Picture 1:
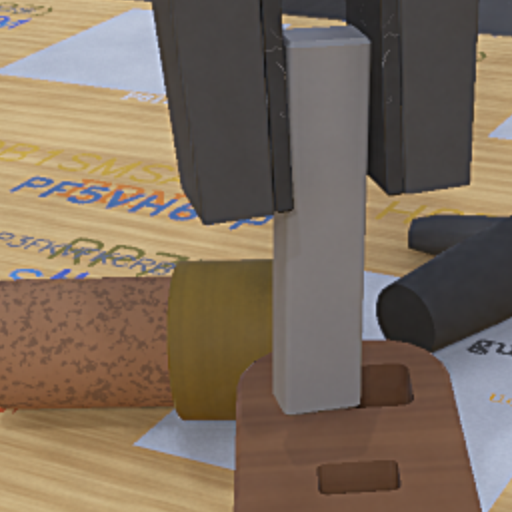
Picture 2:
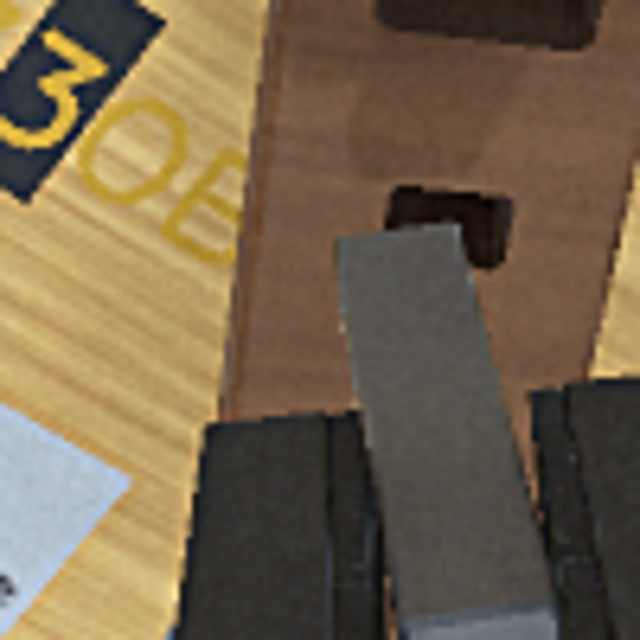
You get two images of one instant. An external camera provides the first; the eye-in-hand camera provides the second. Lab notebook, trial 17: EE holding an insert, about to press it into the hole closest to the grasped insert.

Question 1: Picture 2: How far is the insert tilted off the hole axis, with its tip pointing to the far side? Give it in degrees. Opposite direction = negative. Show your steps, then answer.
If it were straight, the insert would be seen about 30° from end-on
It's seen about 30° from end-on
Its rear end leans 30 - 30 = 0°
Answer: 0

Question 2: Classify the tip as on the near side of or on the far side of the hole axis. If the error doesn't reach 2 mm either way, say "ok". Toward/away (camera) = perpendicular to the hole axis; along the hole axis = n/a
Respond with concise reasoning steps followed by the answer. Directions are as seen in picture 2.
Picture 2: tip at [398, 262], hole at [447, 228]
Picture 1: tip at [316, 401], hole at [358, 476]
Let g be the gap along the axis, d the offset away from picture 2's camera, and s the offset to the right in picture 2
s ≈ -4.5 mm
In picture 2 it looks 2.4 mm out along the axis: 0.5 g + 0.87 d + 0.02 s = 2.4
In picture 1 it looks 10.5 mm out along the axis: 0.83 g - 0.53 d + 0.15 s = 10.5
Solving: g = 11.2 mm, d = -3.6 mm
Answer: near side

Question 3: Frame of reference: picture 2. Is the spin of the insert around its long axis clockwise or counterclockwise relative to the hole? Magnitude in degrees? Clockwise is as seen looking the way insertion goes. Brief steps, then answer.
Across its tip, its midline runs from [342, 271] to [454, 254]
Matched to the hole, that would run from [342, 258] to [453, 266]
So it's rolled about 14° counterclockwise
Answer: counterclockwise, 14°

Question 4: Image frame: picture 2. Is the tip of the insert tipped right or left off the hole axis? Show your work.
Tip at [398, 262]
30 mm back along its center line: [442, 466]
If it were straight, that would be at [415, 471]
The difference has a component of 27.9 px right
At about 13.69 px/mm, that's 27.9 / 13.69 = 2.0 mm
Its rear end leans asin(2.0 / 30) = 4° that way, so its tip points left
Answer: left

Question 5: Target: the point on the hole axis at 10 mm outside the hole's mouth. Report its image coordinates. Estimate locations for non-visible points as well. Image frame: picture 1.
[355, 415]

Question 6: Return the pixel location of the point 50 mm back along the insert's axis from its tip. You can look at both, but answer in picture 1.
[322, 45]

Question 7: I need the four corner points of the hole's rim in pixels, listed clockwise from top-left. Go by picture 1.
[316, 464], [397, 459], [402, 489], [318, 495]

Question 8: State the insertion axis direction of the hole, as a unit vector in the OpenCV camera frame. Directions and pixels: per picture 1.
[0.04, 0.89, 0.45]

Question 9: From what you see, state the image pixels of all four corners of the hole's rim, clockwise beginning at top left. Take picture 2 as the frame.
[390, 183], [517, 197], [502, 272], [378, 259]

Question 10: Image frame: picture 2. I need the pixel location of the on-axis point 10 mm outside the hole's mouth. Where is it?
[454, 285]

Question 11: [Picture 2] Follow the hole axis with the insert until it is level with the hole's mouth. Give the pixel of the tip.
[393, 199]

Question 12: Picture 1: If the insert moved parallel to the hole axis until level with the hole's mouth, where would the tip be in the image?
[320, 470]

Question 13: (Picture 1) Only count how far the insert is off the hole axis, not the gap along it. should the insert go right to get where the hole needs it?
yes

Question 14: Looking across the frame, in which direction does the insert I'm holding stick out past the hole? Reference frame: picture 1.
To the left.

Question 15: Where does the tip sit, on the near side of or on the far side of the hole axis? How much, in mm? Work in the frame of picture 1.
far side, 2.3 mm
